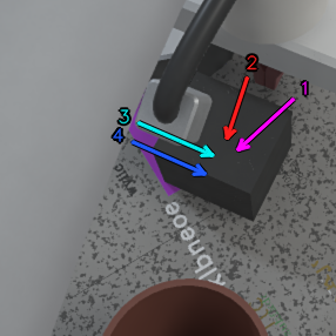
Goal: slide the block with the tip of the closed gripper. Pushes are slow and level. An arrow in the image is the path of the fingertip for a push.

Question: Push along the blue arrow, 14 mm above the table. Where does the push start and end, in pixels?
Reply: From (133, 142) to (204, 173)

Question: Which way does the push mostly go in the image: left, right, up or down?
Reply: right

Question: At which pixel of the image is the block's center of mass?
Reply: (225, 147)

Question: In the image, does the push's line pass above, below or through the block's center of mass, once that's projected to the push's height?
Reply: Below it

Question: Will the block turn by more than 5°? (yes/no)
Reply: yes
